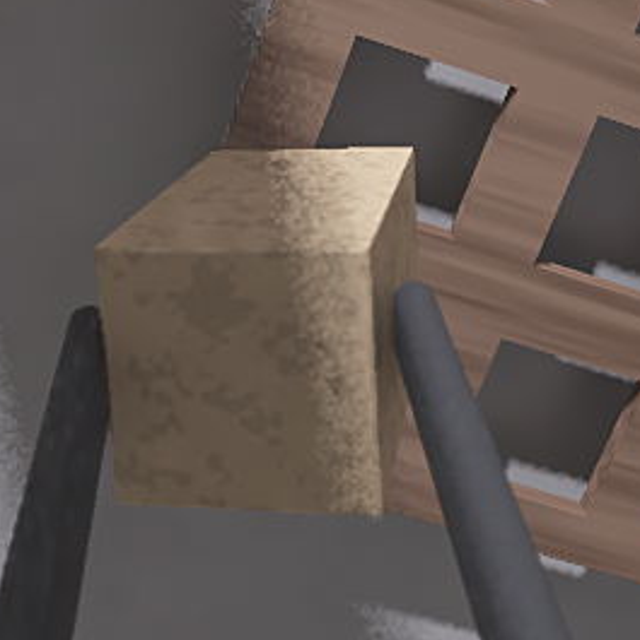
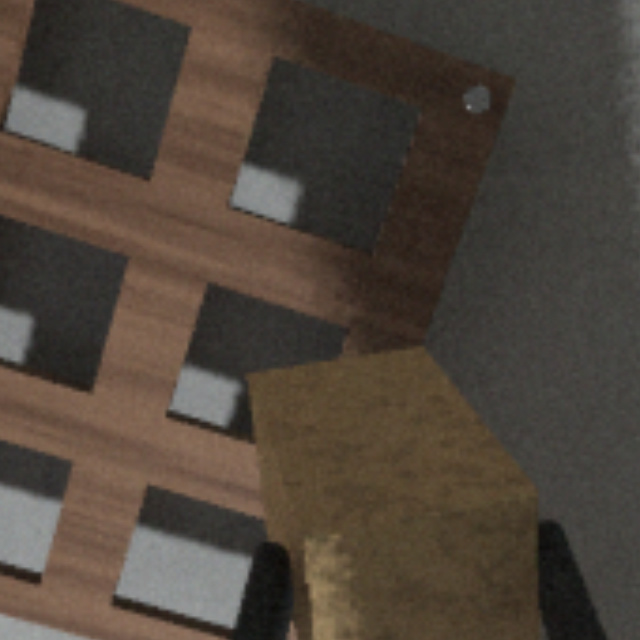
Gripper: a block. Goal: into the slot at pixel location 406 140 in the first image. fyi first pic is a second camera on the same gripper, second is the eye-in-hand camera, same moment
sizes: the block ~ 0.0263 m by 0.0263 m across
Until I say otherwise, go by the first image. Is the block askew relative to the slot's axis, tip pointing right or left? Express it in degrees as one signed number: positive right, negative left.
11
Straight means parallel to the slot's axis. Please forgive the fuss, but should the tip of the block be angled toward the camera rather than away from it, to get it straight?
Yes
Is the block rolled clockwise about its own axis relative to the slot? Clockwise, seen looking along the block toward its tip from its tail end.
no
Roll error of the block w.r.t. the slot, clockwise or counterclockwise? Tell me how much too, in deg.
23° counterclockwise
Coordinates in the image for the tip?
[317, 246]
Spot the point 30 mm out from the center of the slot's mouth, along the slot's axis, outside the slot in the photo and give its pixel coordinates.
[438, 203]
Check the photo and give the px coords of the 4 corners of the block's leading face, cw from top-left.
[213, 150], [413, 146], [422, 343], [226, 340]
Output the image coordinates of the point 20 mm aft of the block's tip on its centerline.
[288, 294]
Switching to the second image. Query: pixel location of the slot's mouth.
[256, 373]
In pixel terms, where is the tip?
[342, 438]
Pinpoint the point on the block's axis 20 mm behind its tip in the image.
[373, 501]
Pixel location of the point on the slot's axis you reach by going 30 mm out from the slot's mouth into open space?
[234, 425]
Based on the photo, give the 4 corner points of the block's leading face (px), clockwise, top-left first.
[246, 372], [421, 345], [430, 498], [266, 529]
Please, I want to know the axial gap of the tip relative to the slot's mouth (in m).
0.0413
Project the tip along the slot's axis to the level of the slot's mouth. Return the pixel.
[350, 364]
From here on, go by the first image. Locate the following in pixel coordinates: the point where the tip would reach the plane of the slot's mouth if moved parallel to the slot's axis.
[297, 150]
